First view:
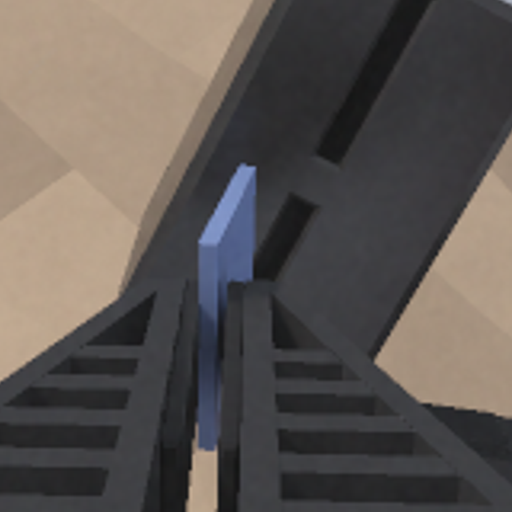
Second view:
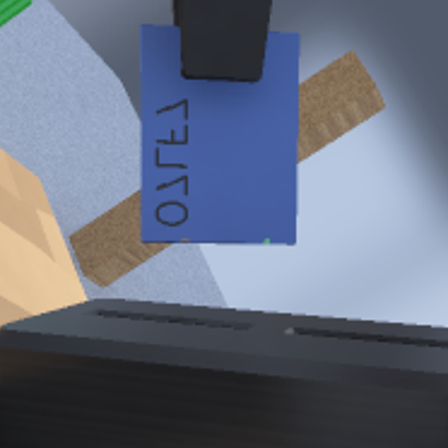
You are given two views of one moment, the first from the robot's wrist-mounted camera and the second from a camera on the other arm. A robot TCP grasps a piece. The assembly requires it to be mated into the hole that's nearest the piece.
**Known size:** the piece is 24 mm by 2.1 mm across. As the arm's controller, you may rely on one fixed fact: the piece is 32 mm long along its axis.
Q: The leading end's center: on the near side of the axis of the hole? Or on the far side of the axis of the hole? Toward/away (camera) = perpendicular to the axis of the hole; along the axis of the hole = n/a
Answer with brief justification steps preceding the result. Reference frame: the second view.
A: The second view: leading end at [219, 243], hole at [168, 318]
The first view: leading end at [245, 253], hole at [261, 280]
Let g be the gap along the axis, d the offset away from the second view's camera, and s the offset to the right in the second view
s ≈ 7.5 mm
In the second view it looks 11.8 mm out along the axis: 0.99 g + 0.17 d = 11.8
In the first view it looks -2.0 mm across the axis (right is positive): -0.99 d + 0.14 s = -2.0
Solving: g = 11.4 mm, d = 3.1 mm
Answer: Far side

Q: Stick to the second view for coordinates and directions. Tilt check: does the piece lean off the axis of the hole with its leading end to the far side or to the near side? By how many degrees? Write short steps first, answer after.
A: If it were straight, the piece would be seen about 85° from end-on
It's seen about 92° from end-on
Its rear end leans 92 - 85 = 7° to the far side, so its leading end points to the near side
Answer: 7 degrees to the near side

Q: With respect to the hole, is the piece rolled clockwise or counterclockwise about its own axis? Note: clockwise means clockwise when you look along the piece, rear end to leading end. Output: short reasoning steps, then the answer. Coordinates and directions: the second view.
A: Across its leading end, its midline runs from [141, 242] to [295, 245]
Matched to the hole, that would run from [147, 243] to [294, 243]
So it's rolled about 26° counterclockwise
Answer: Counterclockwise

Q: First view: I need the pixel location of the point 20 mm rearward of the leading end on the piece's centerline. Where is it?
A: [223, 309]

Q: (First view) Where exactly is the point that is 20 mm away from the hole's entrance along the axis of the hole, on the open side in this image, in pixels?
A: [262, 333]

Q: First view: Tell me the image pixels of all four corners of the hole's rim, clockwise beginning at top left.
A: [292, 197], [315, 209], [232, 359], [209, 348]

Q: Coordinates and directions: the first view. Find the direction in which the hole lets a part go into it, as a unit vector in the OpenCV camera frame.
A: [0.00, -0.32, 0.95]

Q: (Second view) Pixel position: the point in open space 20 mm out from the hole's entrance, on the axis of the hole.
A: [170, 186]

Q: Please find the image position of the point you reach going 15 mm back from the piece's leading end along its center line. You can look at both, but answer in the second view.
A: [219, 144]

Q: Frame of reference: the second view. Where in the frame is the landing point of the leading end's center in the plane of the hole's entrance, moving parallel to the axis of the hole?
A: [217, 316]

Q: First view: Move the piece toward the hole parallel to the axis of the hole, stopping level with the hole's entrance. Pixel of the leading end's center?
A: [246, 228]
